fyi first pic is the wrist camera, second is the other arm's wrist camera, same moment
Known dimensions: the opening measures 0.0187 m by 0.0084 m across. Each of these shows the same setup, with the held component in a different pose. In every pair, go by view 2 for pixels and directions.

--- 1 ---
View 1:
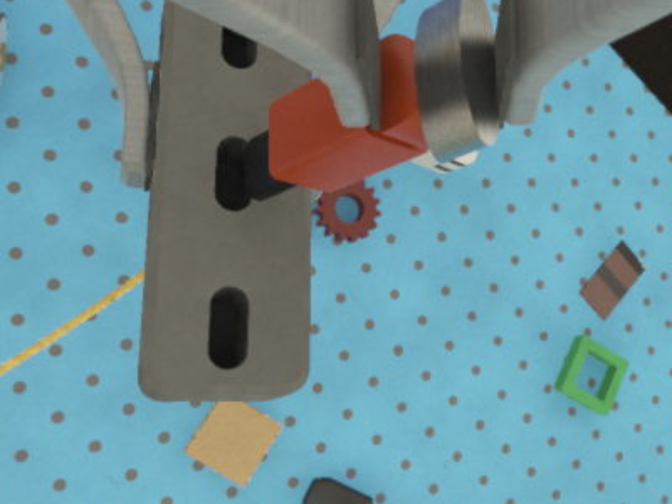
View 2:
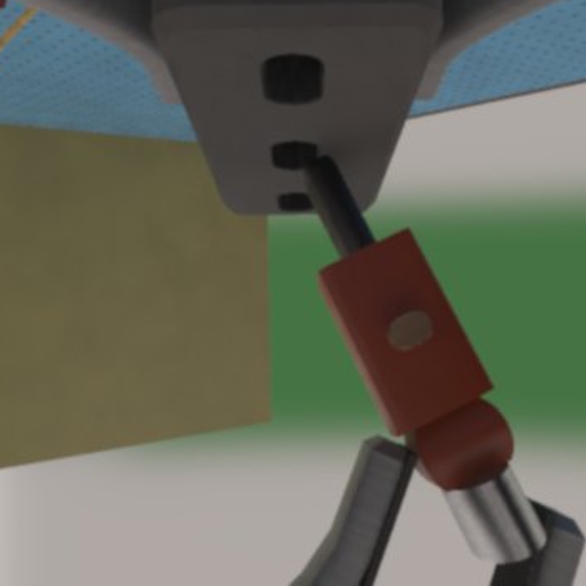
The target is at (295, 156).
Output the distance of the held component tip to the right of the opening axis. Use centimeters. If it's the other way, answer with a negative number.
+0.4

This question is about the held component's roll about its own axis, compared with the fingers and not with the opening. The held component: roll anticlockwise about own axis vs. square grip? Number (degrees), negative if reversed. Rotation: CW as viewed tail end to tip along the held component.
+4

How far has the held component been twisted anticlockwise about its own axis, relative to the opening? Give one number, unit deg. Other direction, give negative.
+1

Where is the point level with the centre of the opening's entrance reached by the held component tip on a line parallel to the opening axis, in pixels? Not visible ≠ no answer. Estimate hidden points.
(316, 156)

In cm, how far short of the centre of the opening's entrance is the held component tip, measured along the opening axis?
0.3 cm

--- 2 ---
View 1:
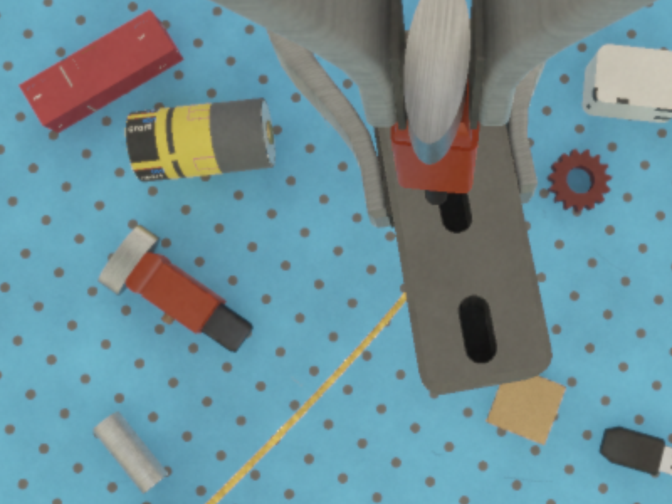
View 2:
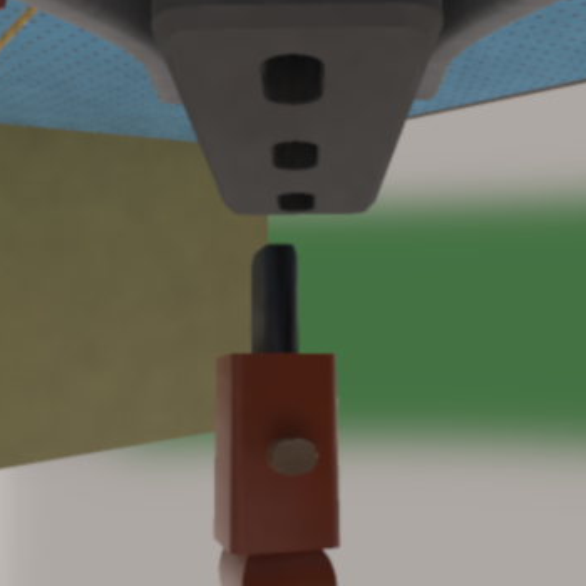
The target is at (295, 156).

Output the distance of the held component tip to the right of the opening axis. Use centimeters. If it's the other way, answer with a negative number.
-0.4

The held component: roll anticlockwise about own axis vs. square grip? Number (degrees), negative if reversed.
-6

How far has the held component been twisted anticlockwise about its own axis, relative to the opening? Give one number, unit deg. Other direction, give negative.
-16

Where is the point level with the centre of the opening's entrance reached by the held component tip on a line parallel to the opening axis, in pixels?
(272, 153)

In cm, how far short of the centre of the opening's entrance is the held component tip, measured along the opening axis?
1.8 cm

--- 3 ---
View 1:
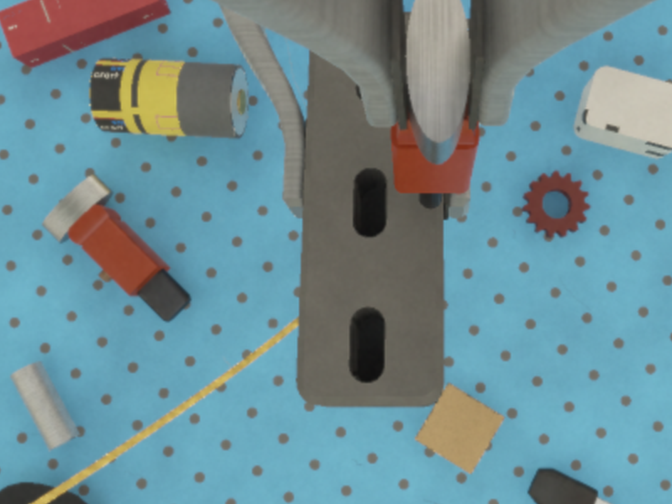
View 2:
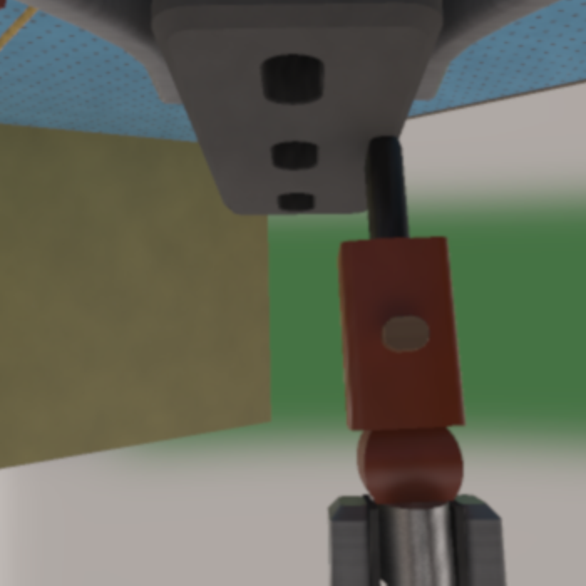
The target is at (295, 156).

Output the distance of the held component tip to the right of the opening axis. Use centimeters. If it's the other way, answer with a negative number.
+1.6

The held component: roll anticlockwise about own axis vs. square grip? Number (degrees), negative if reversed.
0

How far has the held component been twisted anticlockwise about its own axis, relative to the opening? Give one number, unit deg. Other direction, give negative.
0

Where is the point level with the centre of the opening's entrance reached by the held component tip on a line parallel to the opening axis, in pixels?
(381, 146)

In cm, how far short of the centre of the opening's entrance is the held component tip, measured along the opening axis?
0.0 cm

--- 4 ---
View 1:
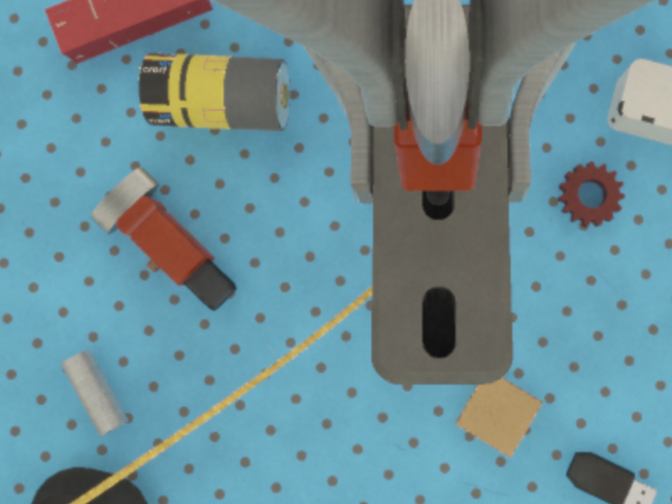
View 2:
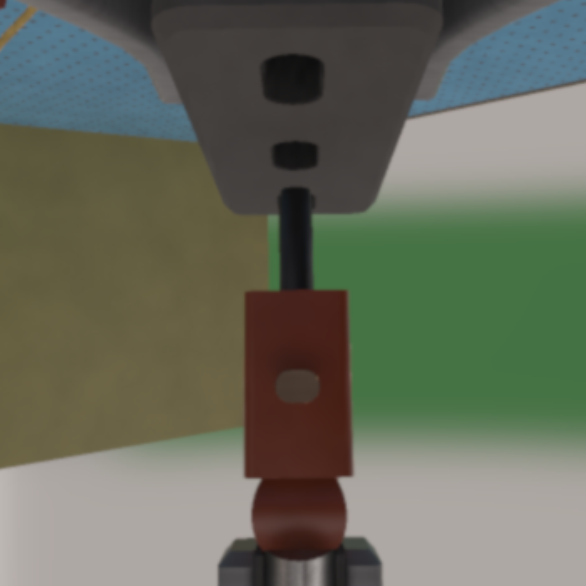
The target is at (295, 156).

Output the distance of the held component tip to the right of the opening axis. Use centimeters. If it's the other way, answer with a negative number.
0.0

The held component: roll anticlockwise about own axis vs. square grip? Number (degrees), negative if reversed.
0

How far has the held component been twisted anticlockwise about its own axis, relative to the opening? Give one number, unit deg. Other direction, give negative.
0

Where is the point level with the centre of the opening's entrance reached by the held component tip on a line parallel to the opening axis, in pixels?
(295, 156)

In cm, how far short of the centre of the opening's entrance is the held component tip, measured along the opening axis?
0.8 cm
